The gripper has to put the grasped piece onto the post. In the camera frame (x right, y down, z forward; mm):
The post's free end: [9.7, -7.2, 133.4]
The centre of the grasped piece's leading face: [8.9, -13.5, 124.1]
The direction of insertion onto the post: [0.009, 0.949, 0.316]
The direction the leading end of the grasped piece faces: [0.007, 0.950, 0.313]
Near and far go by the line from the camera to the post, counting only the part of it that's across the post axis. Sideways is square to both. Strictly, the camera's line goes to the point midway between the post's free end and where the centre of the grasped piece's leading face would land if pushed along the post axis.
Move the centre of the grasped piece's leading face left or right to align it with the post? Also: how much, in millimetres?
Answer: 0 mm
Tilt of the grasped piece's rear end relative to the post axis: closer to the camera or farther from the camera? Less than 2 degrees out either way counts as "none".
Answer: none
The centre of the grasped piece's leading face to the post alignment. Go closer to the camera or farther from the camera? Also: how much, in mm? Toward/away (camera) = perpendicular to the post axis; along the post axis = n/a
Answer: 7 mm farther
